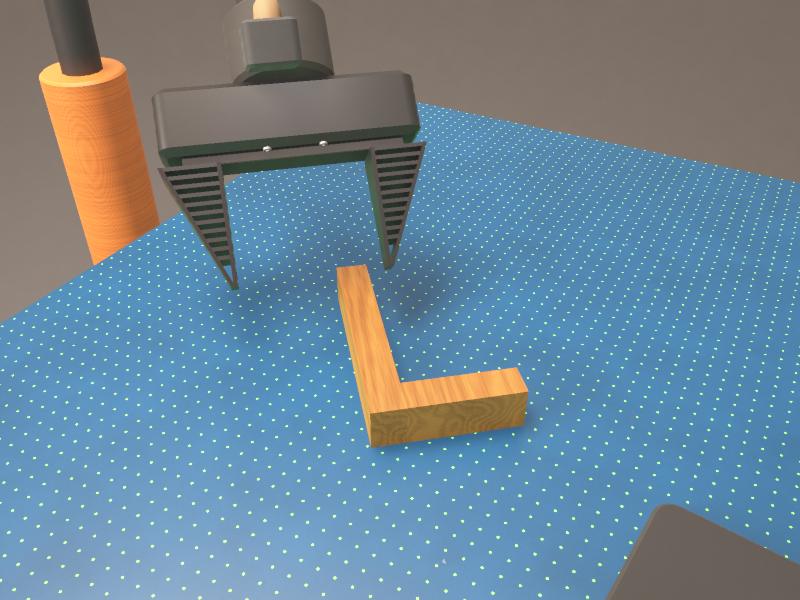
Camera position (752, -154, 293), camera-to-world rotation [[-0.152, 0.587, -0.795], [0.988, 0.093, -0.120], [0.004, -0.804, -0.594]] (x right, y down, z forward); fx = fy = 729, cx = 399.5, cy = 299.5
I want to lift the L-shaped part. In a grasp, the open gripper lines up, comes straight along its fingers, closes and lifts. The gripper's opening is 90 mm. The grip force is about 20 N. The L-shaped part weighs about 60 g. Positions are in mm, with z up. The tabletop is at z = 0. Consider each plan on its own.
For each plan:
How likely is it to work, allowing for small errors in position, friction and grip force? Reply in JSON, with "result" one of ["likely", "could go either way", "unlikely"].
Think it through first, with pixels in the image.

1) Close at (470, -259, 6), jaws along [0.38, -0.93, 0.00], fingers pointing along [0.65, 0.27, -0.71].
Open fingertips: (207, 413) and (369, 387)
Their height above the table: 6 mm
Way in: a finger hits the L-shaped part at (362, 328).
Answer: {"result": "unlikely"}

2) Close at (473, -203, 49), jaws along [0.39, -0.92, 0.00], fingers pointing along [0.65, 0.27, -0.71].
Open fingertips: (299, 369) and (471, 342)
Their height above the table: 49 mm
Way in: clear.
Between the pads: nothing. They close 26 mm to the side of it.
Answer: {"result": "unlikely"}

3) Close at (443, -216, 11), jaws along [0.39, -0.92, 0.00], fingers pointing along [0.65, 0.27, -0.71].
Open fingertips: (295, 382) and (448, 357)
Their height above the table: 11 mm
Way in: clear.
The fingers overlap it by 27 mm from their tips.
Width at the pads: 20 mm
Once gripped, the pads press on it head-on.
Weight: about 60 g
Center of mass: (396, 364)
The pads can hold that.
Answer: {"result": "likely"}

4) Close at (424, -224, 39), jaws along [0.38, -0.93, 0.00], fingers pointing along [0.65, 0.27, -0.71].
Open fingertips: (286, 320) and (440, 298)
Their height above the table: 39 mm
Way in: clear.
Between the pads: nothing. They close 12 mm to the side of it.
Answer: {"result": "unlikely"}

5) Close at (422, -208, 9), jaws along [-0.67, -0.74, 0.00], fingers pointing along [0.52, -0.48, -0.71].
Open fingertips: (349, 314) and (443, 391)
Their height above the table: 9 mm
Way in: a finger hits the L-shaped part at (369, 279).
Answer: {"result": "unlikely"}
